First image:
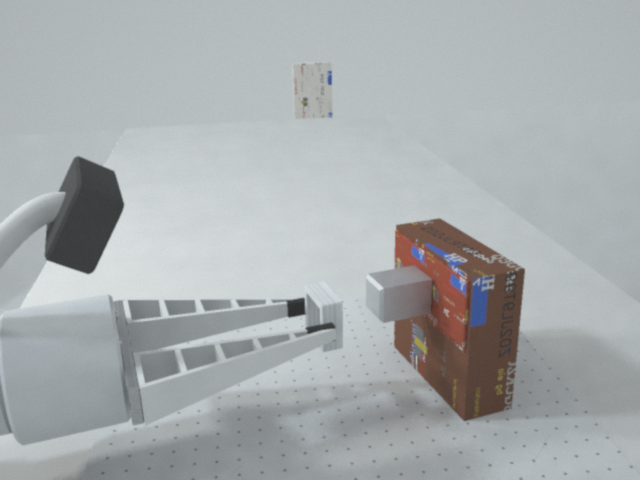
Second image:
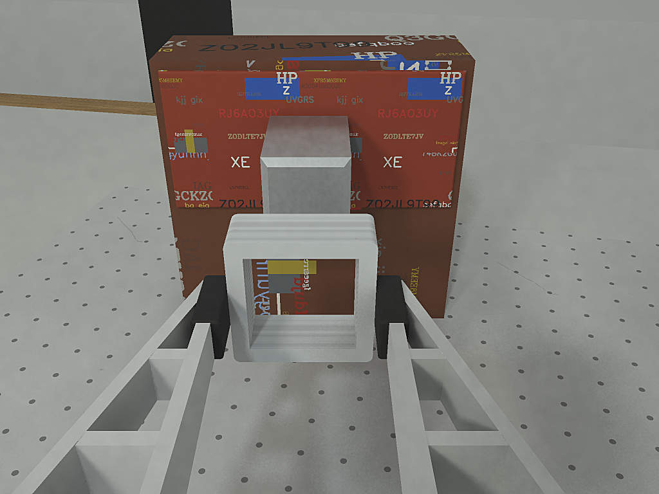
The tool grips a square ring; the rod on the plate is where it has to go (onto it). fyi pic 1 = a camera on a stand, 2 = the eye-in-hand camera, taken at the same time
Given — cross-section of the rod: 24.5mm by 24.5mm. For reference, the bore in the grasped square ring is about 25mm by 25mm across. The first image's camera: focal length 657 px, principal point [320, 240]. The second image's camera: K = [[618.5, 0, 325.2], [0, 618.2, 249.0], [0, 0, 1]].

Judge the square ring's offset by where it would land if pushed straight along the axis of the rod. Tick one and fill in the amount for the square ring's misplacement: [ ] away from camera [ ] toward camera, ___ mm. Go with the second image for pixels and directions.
Away from camera, 5.8 mm

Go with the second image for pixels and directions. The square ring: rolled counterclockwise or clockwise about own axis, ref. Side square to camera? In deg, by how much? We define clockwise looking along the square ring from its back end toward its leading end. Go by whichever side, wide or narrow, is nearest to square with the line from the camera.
Counterclockwise, 4°
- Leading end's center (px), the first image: [333, 314]
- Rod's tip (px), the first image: [372, 298]
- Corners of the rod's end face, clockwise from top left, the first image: [366, 278], [379, 290], [379, 319], [366, 306]
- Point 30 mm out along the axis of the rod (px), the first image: [329, 306]
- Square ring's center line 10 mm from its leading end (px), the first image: [318, 317]
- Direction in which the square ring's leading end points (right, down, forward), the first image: [0.94, -0.15, 0.31]
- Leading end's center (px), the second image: [303, 273]
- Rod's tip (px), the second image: [306, 201]
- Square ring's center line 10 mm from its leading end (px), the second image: [302, 297]
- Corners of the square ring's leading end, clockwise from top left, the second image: [230, 213], [374, 213], [369, 327], [240, 327]
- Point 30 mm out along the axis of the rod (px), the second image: [302, 258]
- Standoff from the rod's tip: 27.3 mm
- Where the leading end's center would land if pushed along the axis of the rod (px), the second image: [306, 220]
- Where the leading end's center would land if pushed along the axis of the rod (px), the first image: [372, 306]
